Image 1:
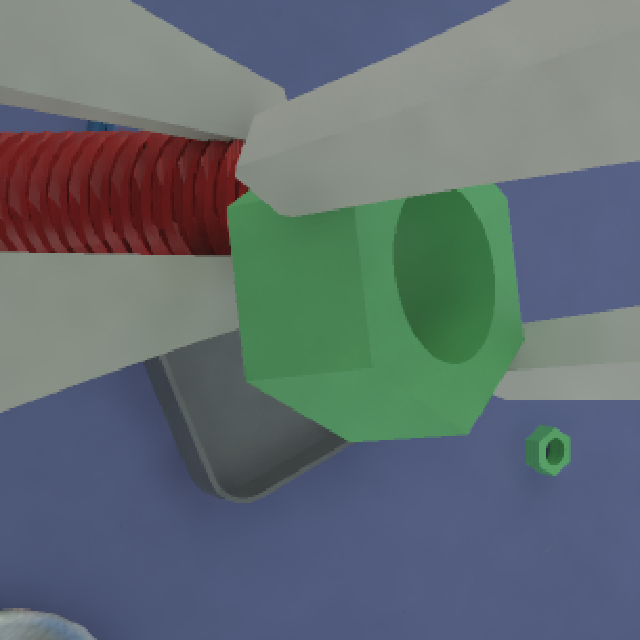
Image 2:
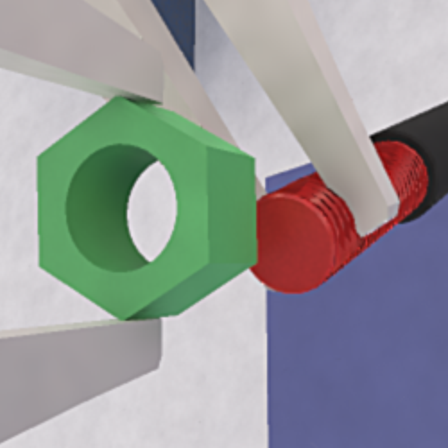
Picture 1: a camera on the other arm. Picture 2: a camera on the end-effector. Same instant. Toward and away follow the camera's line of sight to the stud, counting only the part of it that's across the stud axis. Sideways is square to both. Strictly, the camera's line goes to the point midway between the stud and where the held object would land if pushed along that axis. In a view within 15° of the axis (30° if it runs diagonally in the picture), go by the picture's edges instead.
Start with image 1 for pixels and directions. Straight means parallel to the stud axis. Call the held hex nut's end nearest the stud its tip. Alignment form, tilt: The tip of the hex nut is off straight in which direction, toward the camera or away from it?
The tip is off straight by 14° away from the camera.
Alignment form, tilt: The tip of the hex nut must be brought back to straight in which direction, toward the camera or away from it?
The tip must be brought back 14° toward the camera.
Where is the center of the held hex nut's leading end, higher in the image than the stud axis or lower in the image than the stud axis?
Lower
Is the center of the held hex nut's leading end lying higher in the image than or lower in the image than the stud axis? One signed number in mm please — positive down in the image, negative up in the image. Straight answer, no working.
9.1
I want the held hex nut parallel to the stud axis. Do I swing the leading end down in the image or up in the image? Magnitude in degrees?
9° up
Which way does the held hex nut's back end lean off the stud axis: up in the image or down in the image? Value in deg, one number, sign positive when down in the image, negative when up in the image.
-9
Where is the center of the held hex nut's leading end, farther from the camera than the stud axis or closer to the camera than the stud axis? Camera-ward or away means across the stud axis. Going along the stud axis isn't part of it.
Closer
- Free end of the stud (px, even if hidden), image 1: (347, 201)
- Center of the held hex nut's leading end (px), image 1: (330, 289)
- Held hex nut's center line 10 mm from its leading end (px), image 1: (415, 276)
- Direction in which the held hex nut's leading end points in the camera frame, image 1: [-0.89, 0.12, 0.43]
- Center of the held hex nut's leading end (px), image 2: (177, 213)
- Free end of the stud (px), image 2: (285, 245)
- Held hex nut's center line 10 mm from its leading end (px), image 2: (136, 209)
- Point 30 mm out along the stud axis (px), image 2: (175, 314)
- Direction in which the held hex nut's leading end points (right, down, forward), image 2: [0.28, -0.01, 0.96]
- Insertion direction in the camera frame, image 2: [0.28, -0.29, 0.92]
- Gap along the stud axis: 4.2 mm
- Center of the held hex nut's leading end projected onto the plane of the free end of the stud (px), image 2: (191, 207)
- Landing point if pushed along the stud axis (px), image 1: (290, 288)
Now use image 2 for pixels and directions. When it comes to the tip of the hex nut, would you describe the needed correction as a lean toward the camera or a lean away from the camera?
Toward
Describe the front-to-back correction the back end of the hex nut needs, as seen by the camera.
Leaning away from the camera
